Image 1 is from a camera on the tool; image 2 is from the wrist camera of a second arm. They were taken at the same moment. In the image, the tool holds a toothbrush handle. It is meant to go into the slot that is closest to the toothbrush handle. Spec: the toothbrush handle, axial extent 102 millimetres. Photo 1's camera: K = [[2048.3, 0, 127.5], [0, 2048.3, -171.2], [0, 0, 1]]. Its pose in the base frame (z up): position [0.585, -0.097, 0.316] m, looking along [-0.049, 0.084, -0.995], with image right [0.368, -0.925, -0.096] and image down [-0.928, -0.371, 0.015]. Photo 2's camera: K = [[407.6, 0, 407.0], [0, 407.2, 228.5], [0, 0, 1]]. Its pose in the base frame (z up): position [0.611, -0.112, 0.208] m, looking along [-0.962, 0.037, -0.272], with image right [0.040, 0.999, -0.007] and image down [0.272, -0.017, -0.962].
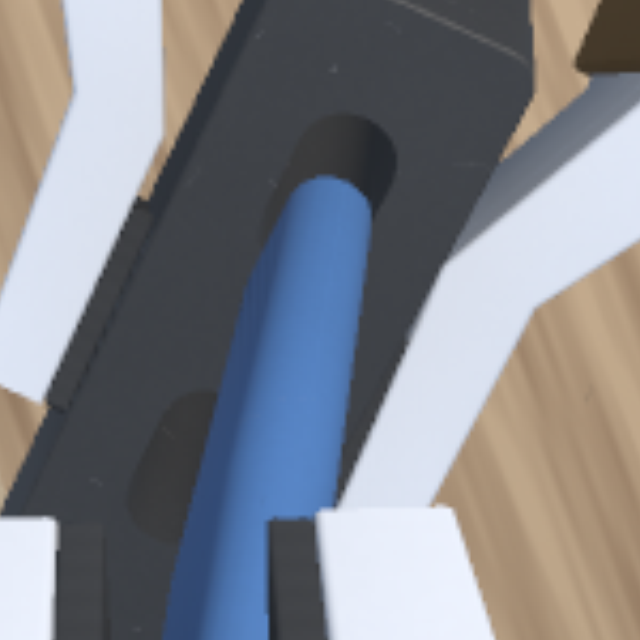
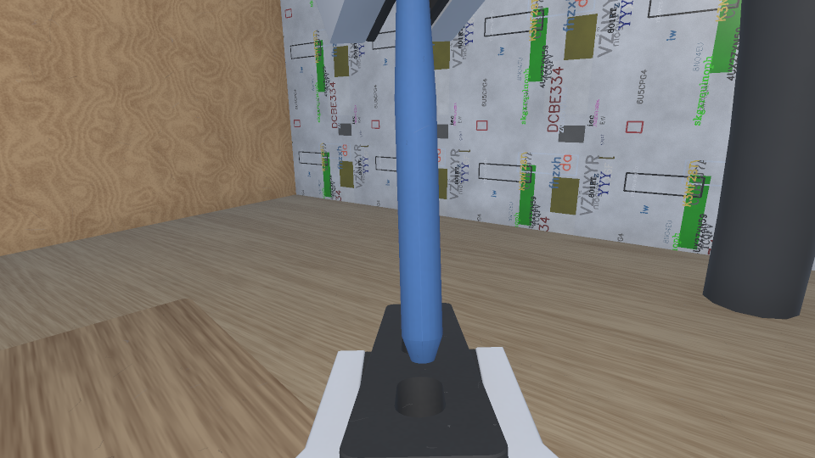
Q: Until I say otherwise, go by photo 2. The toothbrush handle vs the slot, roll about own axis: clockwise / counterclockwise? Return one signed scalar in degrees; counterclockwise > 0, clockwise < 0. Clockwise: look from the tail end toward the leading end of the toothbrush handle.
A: 0
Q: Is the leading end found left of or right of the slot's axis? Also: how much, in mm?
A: Right, 0.6 mm
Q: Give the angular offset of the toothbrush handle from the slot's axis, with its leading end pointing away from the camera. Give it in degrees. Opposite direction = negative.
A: 0
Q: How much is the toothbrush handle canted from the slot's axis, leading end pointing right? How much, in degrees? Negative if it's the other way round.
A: 0
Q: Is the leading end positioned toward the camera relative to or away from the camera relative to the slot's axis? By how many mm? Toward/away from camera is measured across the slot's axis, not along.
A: 0.0 mm
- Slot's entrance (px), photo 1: [326, 198]
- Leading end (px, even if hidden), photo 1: [312, 232]
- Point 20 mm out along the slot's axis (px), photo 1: [303, 329]
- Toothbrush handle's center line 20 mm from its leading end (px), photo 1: [284, 374]
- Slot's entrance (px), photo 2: [419, 394]
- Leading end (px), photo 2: [422, 354]
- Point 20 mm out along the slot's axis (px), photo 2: [415, 264]
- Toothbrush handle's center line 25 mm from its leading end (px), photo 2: [417, 190]
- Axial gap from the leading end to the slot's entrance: 6.2 mm
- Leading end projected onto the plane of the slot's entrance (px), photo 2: [423, 394]
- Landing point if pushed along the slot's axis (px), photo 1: [319, 195]
